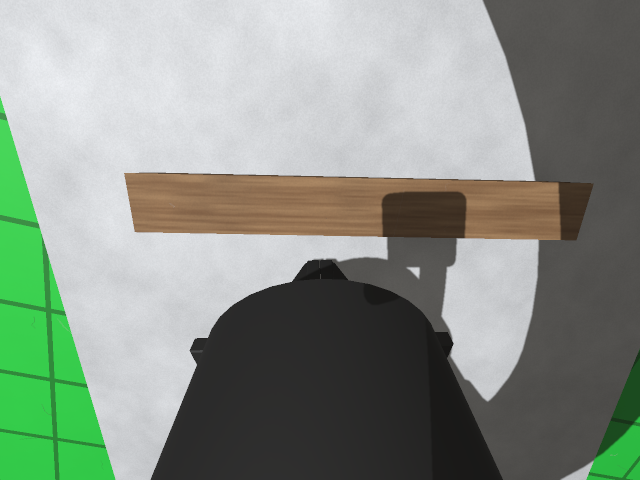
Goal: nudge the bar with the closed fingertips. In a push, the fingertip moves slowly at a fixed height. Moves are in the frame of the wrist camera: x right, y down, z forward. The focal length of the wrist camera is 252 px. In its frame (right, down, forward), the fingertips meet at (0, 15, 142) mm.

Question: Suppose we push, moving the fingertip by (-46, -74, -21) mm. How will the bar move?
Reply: It slides, and turns clockwise by about 25° (seen from above).

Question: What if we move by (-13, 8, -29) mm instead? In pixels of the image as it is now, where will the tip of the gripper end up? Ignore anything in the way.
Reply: (291, 290)

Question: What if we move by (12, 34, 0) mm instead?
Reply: (340, 326)
